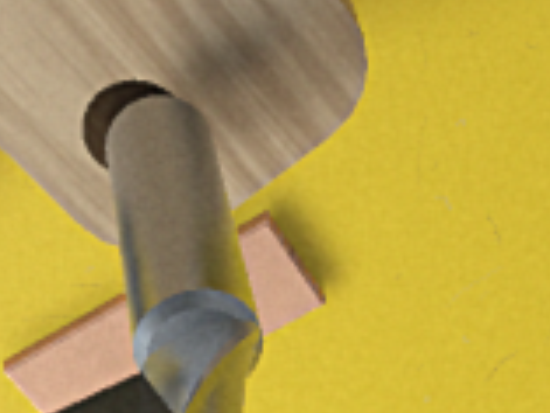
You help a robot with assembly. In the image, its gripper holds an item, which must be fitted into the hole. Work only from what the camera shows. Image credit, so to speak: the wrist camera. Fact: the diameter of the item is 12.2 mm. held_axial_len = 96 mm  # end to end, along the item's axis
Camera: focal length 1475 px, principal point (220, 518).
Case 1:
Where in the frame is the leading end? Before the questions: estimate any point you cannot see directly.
(158, 141)
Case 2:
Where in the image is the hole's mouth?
(134, 129)
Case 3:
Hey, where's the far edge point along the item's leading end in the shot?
(160, 180)
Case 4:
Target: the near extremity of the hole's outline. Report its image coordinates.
(132, 79)
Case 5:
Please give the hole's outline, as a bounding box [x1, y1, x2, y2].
[81, 79, 187, 177]
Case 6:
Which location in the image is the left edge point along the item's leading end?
(116, 144)
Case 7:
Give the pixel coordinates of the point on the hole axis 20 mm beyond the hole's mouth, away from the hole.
(137, 215)
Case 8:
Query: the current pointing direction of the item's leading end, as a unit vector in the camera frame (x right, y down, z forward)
[-0.12, -0.64, 0.76]
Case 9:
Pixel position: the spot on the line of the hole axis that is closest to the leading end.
(135, 152)
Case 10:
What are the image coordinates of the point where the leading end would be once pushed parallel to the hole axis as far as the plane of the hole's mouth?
(157, 119)
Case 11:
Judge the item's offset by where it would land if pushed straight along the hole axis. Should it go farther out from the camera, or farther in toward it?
Farther out from the camera, 1.2 mm.
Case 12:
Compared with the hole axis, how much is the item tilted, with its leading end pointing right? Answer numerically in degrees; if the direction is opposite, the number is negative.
-4
